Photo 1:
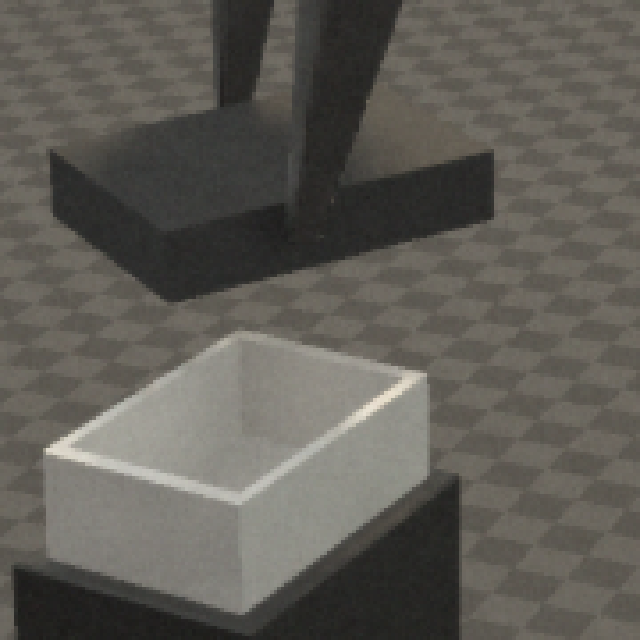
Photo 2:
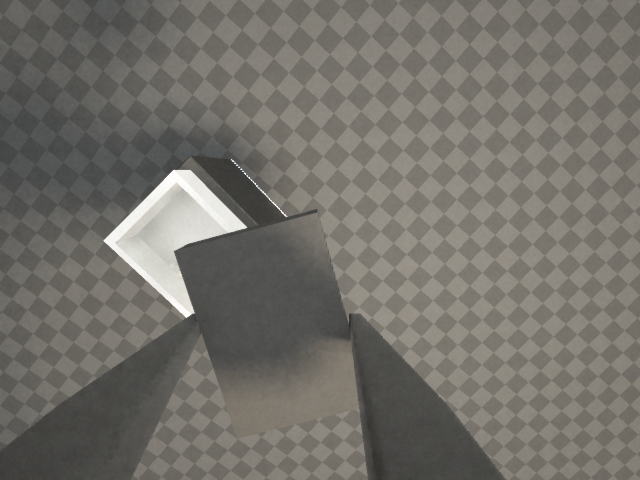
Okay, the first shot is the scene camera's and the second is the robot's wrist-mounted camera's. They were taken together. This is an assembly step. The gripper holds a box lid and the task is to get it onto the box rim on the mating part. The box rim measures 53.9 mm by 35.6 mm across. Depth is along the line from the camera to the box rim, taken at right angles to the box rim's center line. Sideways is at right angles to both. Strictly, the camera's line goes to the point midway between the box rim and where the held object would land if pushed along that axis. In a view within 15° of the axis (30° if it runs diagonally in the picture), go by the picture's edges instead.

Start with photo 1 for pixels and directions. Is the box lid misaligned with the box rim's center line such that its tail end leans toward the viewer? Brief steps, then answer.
If it were straight, the box lid would be seen about 68° from end-on
It's seen about 67° from end-on
Its tail end leans 68 - 67 = 1° toward the viewer, so its leading end points away from the viewer
Final answer: yes

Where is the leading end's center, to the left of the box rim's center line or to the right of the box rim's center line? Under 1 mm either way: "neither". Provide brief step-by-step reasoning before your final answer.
Leading end at (272, 218), box rim at (239, 411)
Gap along the axis ≈ 18.8 mm
Pushed straight on, it lands at (274, 325)
Its miss has a component of 36.5 px to the right
Scale that way ≈ 6.28 px/mm
Offset = 36.5 / 6.28 = 5.8 mm
Final answer: right

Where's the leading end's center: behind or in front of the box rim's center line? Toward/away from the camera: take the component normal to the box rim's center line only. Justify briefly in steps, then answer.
Photo 1: leading end at (272, 218), box rim at (239, 411)
Photo 2: leading end at (279, 315), box rim at (195, 261)
Let g be the gap along the axis, d the offset away from photo 1's camera, and s the offset to the right in photo 1
s ≈ 5.8 mm
In photo 1 it looks 31.0 mm out along the axis: 0.91 g + 0.42 d = 31.0
In photo 2 it looks 29.8 mm across the axis (down is positive): 0.79 d + 0.61 s = 29.8
Solving: g = 18.7 mm, d = 33.2 mm
Final answer: behind

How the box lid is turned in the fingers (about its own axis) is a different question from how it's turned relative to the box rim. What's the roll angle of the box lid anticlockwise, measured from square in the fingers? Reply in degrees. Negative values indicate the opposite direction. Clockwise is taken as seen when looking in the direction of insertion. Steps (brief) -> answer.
Across its leading end, its midline runs from (108, 260) to (427, 179)
Square in the fingers, that would run from (92, 242) to (447, 195)
So it's rolled about 15° anticlockwise
Final answer: 15

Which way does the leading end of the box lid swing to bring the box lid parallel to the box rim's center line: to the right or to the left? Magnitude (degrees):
left, 1°

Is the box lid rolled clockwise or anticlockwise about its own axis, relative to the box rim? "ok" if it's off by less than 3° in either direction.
clockwise

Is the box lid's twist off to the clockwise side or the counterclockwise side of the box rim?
clockwise
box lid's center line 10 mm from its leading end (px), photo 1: (269, 161)
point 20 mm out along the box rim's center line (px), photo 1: (236, 292)
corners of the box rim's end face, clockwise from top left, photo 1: (42, 451), (239, 328), (427, 374), (239, 505)
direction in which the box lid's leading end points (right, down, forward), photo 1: [0.03, 0.93, 0.38]
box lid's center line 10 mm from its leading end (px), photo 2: (276, 328)
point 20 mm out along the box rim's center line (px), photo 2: (176, 277)
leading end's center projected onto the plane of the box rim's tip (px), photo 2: (283, 296)
